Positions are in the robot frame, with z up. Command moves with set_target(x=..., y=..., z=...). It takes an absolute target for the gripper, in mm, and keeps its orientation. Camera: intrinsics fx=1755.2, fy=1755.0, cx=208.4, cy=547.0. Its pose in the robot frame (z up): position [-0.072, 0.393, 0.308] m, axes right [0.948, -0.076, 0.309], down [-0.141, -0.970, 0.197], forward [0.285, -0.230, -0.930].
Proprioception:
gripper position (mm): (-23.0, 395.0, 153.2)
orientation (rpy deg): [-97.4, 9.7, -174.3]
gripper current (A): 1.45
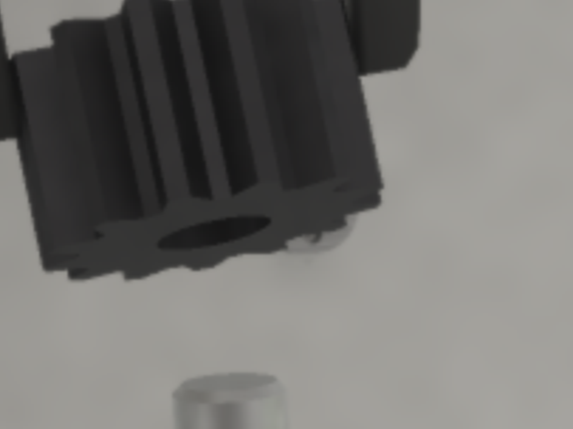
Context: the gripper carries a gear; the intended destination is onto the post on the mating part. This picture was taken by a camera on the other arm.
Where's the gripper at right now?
(-23.0, 395.0, 153.2)
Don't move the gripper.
set_target(x=-23.0, y=395.0, z=153.2)
